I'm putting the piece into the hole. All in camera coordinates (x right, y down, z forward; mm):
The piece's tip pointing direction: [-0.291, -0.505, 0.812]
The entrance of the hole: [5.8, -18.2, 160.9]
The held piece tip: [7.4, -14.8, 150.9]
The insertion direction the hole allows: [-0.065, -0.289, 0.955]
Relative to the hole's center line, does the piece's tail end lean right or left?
right
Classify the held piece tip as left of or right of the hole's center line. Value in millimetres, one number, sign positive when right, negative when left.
+0.9
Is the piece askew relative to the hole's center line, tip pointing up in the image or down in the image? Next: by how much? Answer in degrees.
up, 14°
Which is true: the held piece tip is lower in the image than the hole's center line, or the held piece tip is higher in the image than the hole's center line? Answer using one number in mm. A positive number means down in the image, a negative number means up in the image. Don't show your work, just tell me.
+0.4
